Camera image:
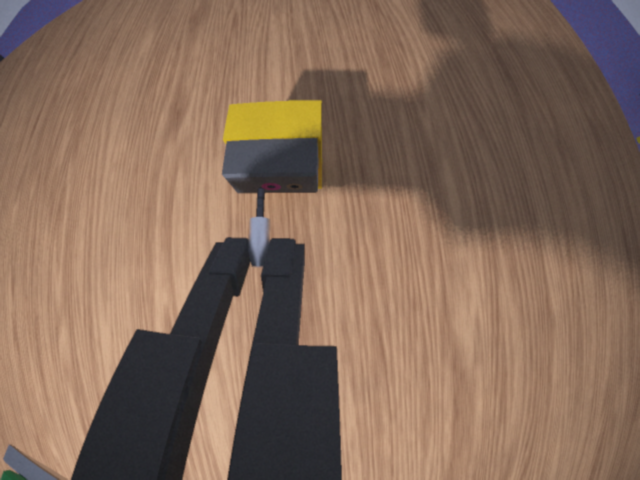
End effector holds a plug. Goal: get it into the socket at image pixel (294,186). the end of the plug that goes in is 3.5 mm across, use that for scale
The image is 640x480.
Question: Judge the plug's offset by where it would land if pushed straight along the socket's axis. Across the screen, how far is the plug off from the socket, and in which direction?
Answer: 14.8 mm to the left

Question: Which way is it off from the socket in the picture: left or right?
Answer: Left

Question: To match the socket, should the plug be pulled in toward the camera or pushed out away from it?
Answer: Pushed out

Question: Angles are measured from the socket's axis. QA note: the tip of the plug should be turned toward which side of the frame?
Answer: Right

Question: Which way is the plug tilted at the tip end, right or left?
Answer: Left

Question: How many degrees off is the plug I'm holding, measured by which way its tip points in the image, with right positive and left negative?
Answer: -2°
